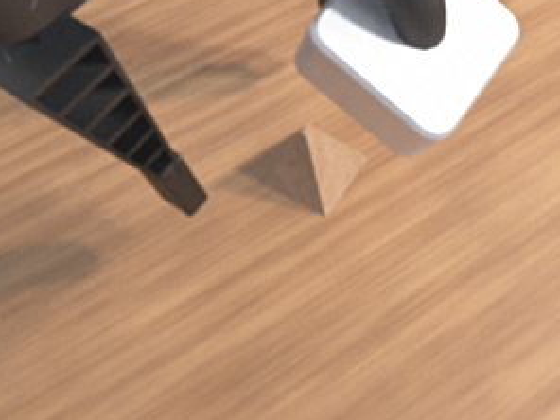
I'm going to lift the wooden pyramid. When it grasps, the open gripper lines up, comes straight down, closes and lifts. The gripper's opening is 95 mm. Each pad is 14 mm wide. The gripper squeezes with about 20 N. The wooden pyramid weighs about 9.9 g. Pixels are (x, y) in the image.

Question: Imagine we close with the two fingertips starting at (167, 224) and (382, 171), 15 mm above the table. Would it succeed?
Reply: No
